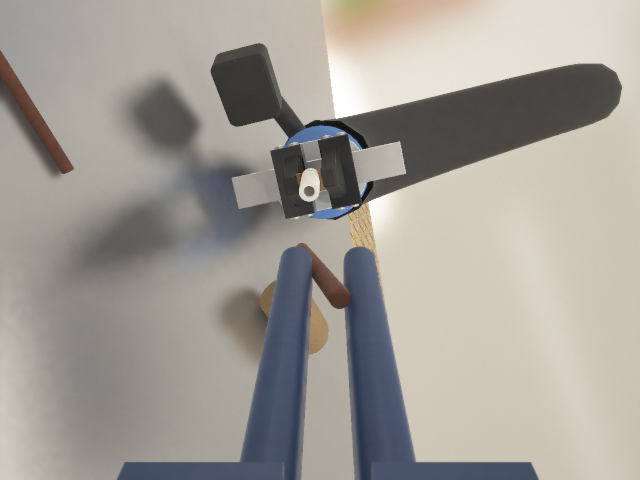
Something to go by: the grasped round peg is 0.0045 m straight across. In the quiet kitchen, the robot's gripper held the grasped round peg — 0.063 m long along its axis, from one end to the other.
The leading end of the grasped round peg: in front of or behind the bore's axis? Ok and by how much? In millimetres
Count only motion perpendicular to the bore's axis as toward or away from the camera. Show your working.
Leading end at (301, 249), bore at (309, 191)
Gap along the axis ≈ 65.4 mm
Pushed straight in, it lands at (308, 195)
Its miss has a component of 4.3 px away from the viewer
Scale that way ≈ 2.22 px/mm
Offset = 4.3 / 2.22 = 1.9 mm
Answer: behind, 1.9 mm
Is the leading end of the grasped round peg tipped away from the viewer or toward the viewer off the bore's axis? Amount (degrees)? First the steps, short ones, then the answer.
Leading end at (301, 249)
50 mm back along its center line: (329, 284)
If it were straight, that would be at (291, 327)
The difference has a component of 43.9 px toward the viewer
At about 3.91 px/mm, that's 43.9 / 3.91 = 11.2 mm
Its rear end leans asin(11.2 / 50) = 13° that way, so its leading end points away from the viewer
Answer: away, 13°
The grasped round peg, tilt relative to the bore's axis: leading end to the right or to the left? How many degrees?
left, 8°
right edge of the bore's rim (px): (314, 192)
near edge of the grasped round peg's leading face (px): (302, 242)
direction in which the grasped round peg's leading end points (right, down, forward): [-0.17, -0.15, 0.97]
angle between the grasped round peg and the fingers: 17°
